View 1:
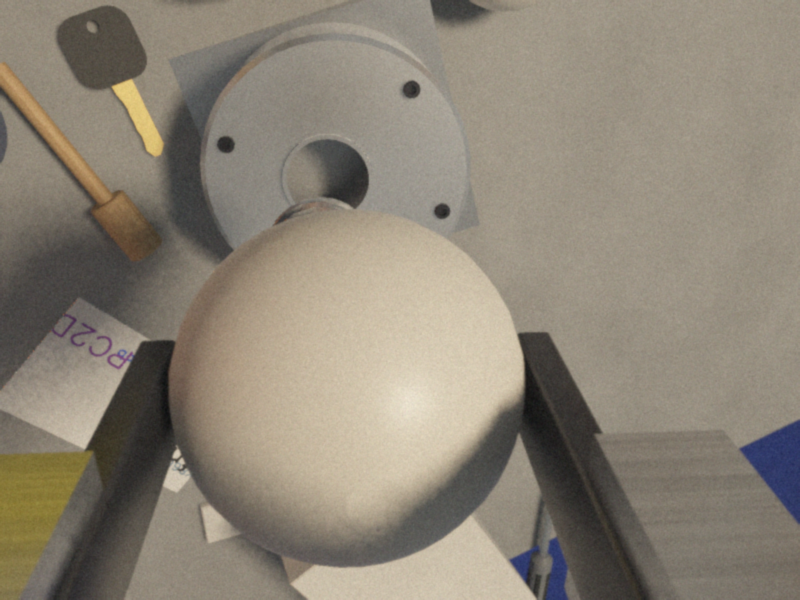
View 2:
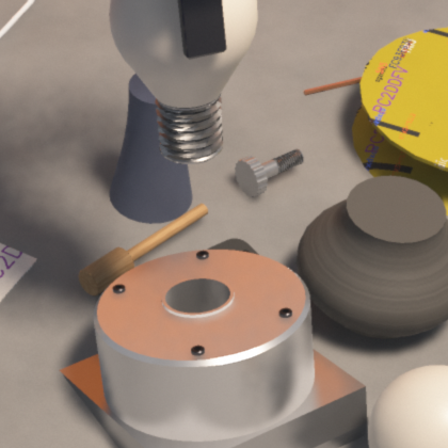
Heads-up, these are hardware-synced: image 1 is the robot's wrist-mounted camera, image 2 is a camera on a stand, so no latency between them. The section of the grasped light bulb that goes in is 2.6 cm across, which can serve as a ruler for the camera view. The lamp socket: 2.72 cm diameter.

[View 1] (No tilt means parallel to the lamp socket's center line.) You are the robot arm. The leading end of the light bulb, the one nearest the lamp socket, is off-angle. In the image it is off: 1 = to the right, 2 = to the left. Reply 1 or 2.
2
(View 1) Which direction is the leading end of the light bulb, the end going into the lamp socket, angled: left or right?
left
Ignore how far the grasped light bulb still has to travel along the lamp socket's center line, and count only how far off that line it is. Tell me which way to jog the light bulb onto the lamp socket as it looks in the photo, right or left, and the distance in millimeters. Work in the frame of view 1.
Right, 2.3 millimeters
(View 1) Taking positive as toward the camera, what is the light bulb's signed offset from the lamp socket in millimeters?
+4.0 mm
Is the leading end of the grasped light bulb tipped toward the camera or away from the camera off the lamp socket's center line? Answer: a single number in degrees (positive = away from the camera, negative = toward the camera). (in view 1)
1
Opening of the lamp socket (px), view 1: (328, 180)
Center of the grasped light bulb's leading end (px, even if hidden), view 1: (319, 246)
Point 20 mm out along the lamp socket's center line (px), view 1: (328, 199)
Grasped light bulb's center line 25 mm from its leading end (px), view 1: (330, 291)
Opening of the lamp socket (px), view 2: (197, 295)
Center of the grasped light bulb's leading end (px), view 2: (191, 148)
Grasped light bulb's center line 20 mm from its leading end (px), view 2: (188, 104)
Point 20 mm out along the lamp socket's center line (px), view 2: (193, 254)
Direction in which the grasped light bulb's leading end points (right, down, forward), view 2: [0.09, 0.80, 0.59]
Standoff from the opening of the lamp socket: 66.2 mm
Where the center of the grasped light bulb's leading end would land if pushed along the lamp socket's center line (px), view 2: (205, 290)
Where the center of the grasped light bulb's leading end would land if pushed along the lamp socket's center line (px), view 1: (321, 168)
